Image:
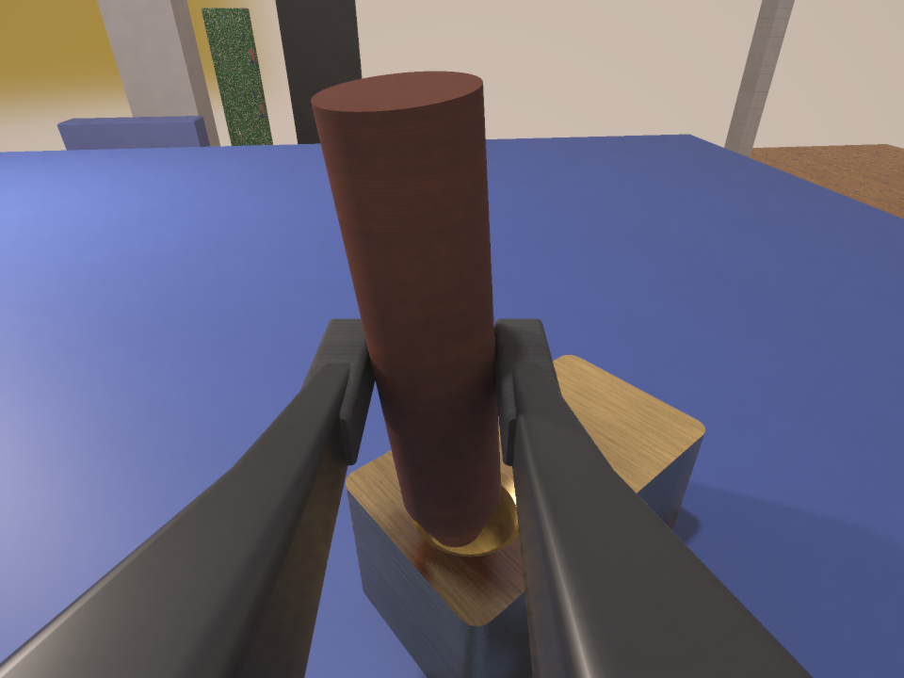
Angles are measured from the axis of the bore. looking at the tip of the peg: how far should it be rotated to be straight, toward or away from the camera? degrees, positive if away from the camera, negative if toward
-5°
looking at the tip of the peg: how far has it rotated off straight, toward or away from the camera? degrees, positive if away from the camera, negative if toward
+5°
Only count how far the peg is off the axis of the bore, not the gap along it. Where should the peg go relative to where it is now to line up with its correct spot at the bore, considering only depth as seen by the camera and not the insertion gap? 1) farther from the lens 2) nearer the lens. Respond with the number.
1
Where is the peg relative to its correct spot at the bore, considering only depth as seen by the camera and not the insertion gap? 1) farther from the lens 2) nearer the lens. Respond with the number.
2
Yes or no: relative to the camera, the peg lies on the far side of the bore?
No
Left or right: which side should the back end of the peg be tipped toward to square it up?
Right
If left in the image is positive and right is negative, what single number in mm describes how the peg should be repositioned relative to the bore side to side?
-2.8 mm
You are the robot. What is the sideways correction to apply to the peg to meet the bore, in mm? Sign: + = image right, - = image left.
+2.8 mm
